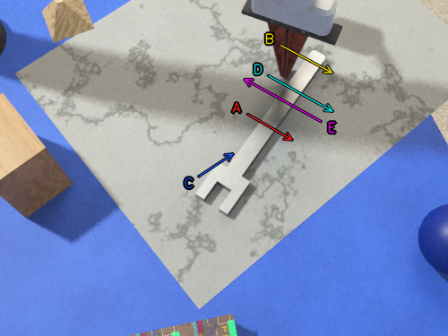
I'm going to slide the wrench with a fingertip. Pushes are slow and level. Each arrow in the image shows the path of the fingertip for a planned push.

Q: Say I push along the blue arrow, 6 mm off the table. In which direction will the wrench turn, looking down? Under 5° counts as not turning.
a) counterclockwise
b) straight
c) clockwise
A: b

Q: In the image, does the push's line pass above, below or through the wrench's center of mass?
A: Through it

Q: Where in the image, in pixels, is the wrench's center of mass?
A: (263, 132)

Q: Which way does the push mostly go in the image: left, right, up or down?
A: right
